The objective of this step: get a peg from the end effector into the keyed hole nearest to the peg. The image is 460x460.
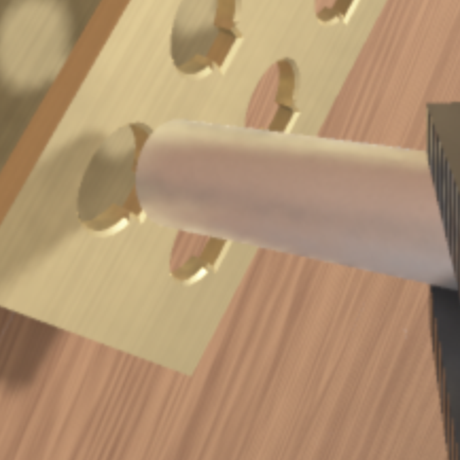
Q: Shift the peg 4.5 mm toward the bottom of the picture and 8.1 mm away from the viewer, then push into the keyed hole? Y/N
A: No. Swing the peg's back end 10° toward the bottom of the picture and 13° away from the viewer, pivoting on its tip. Turn it 38° clockwise, as seen from its back end. Then make that move, and slide it straight in.
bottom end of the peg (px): (174, 173)
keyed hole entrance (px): (120, 180)
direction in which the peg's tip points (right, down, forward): [-0.81, -0.11, 0.58]
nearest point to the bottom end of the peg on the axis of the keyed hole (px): (186, 211)
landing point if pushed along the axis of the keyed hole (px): (106, 142)
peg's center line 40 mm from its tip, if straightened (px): (418, 283)
